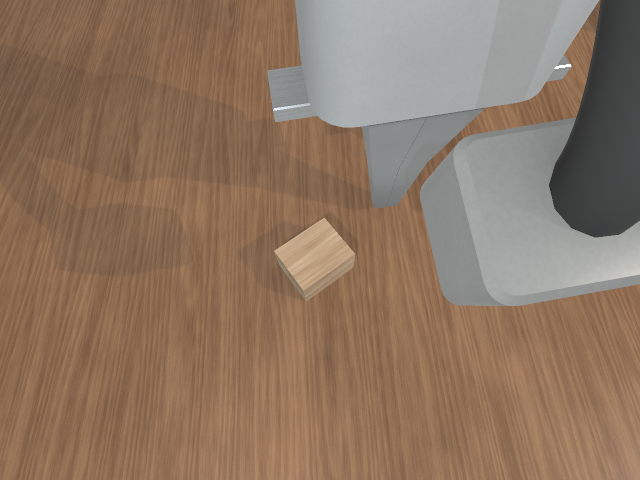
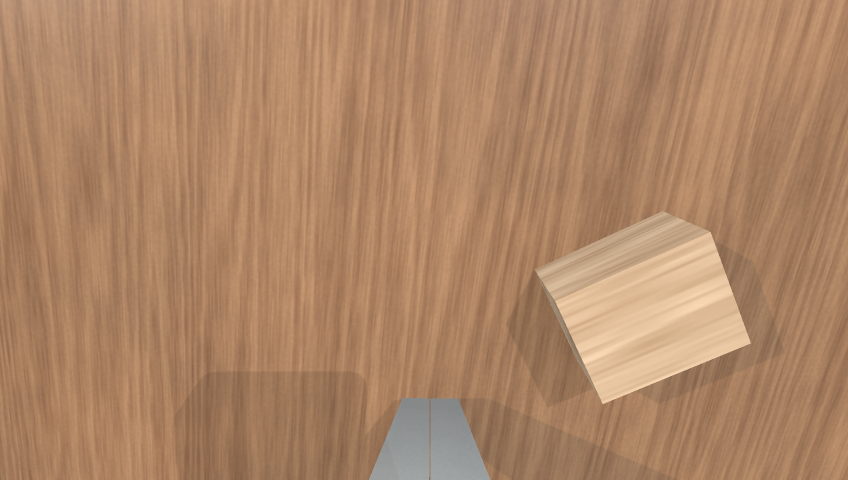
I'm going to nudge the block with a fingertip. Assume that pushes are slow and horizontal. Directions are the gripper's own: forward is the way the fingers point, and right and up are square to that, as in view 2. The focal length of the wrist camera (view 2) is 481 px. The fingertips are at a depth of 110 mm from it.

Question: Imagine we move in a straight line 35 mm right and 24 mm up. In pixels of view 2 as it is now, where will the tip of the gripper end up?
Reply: (593, 315)

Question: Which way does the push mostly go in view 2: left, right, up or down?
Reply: right

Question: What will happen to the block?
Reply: It slides along with almost no turn.

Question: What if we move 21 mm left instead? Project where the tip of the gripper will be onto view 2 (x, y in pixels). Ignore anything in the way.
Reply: (337, 409)

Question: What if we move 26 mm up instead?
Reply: (430, 303)
